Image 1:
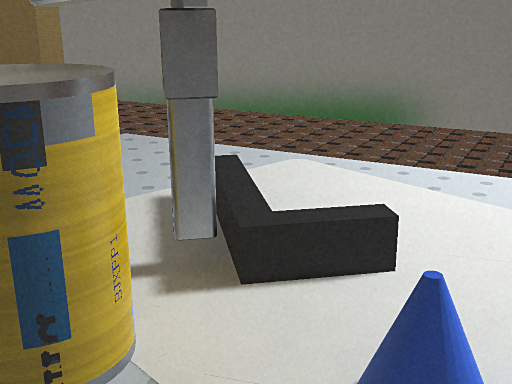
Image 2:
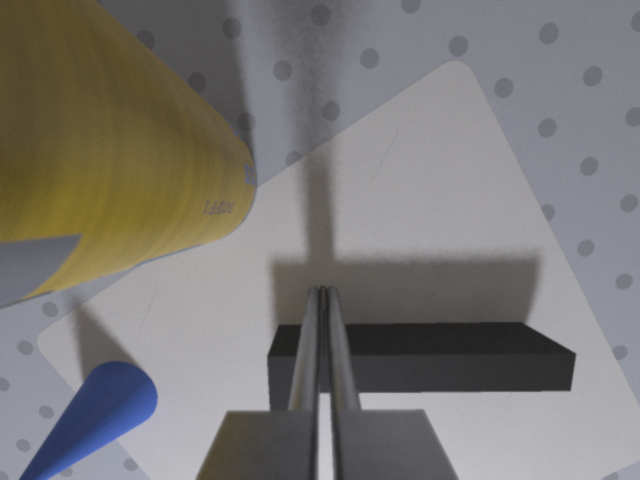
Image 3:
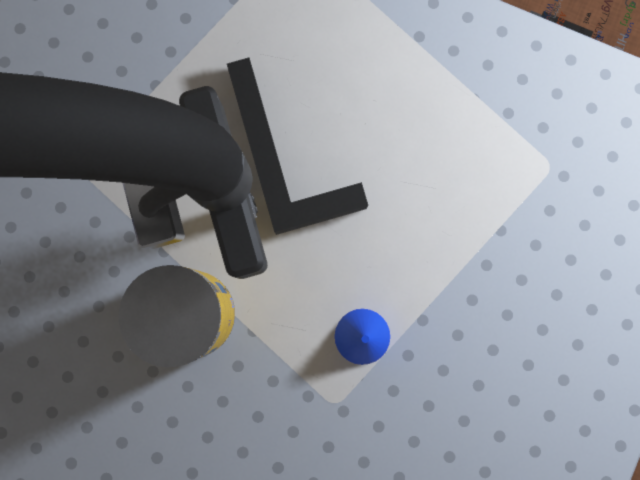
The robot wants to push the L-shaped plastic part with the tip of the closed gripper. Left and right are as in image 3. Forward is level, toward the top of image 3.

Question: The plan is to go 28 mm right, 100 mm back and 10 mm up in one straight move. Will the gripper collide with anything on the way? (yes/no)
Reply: no
